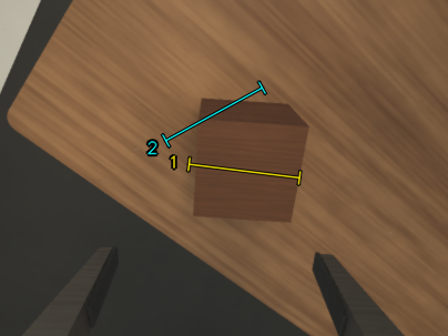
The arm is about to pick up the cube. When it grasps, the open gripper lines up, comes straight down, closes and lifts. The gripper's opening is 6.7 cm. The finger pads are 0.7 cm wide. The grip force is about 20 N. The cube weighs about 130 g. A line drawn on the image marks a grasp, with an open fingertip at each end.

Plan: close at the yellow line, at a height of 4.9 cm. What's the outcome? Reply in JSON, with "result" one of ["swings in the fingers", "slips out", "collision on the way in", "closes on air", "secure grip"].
{"result": "secure grip"}
